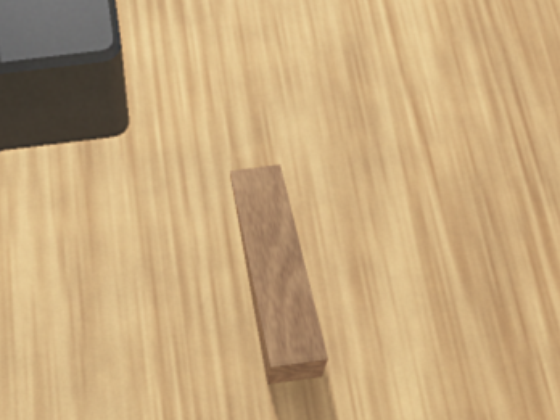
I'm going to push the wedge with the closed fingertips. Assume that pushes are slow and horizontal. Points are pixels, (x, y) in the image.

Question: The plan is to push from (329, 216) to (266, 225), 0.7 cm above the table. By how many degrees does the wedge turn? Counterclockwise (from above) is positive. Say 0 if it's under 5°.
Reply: 18
